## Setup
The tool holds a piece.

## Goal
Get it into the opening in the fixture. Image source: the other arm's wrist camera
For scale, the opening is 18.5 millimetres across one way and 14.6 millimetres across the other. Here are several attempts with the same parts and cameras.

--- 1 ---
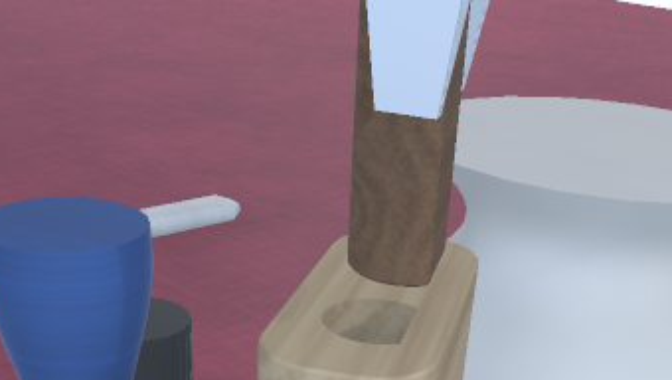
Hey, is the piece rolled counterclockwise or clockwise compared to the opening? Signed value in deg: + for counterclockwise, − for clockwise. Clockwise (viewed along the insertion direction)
0
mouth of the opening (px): [377, 320]

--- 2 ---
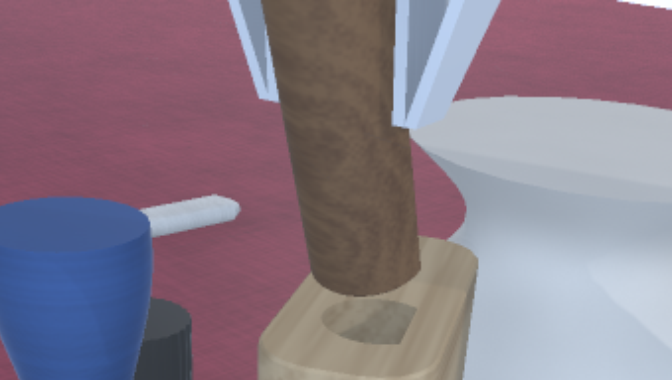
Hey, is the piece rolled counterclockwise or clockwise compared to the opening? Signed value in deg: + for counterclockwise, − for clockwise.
44
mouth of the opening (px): [377, 320]

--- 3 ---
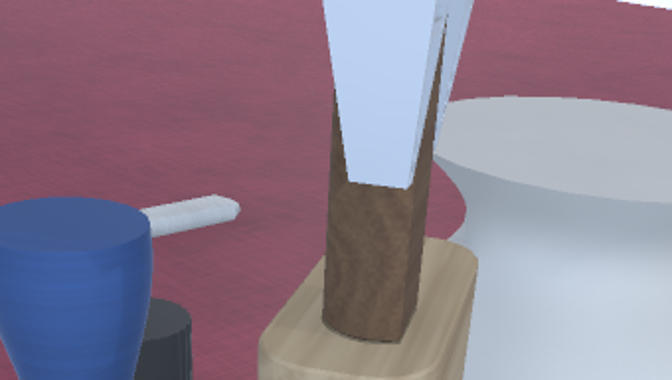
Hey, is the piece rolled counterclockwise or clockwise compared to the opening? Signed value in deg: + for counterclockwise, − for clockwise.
0
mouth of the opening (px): [377, 320]

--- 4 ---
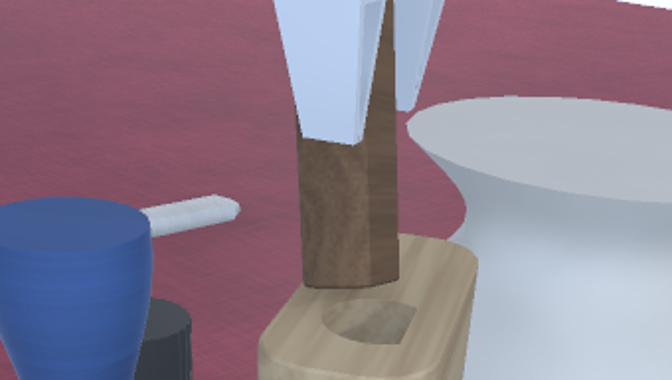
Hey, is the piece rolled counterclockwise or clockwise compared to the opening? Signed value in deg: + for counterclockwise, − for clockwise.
-7
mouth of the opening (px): [377, 320]

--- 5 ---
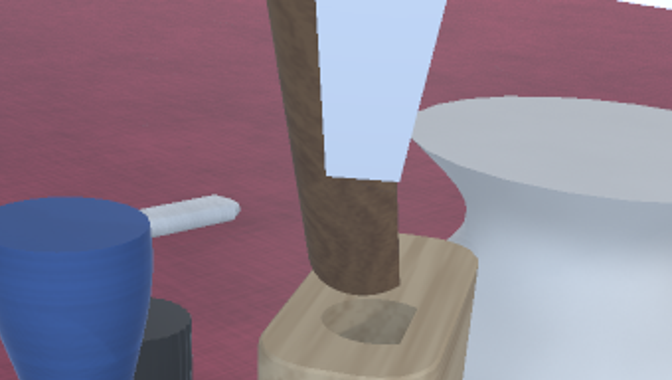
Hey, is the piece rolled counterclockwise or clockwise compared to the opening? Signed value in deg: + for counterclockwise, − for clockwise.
14
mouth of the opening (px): [377, 320]

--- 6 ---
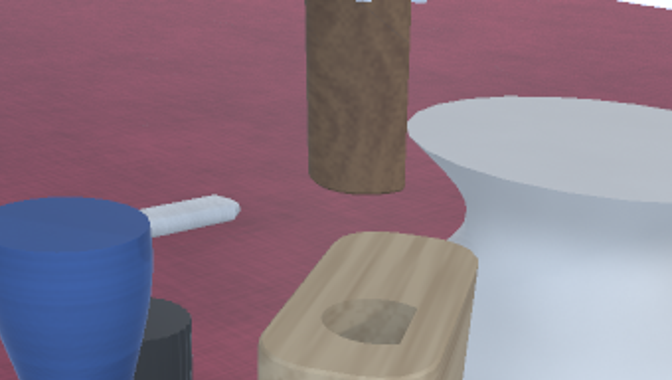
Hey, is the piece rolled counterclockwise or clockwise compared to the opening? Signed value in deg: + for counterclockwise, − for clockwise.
17
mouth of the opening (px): [377, 320]

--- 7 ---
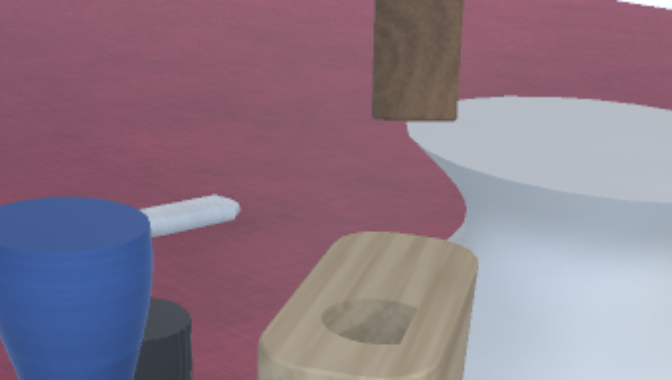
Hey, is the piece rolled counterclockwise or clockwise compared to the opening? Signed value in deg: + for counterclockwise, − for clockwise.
11
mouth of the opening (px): [377, 320]

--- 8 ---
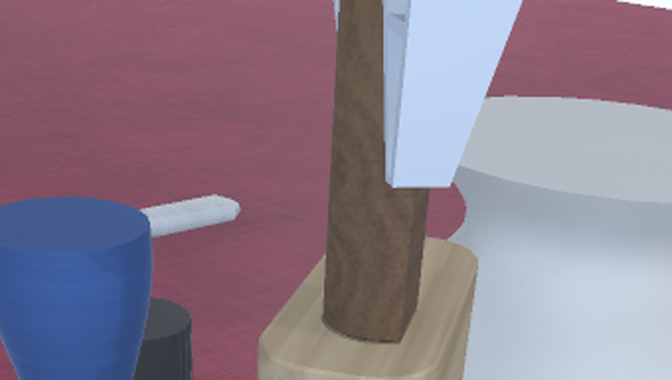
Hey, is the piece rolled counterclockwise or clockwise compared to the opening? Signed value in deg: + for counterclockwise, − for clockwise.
0
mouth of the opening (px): [377, 320]
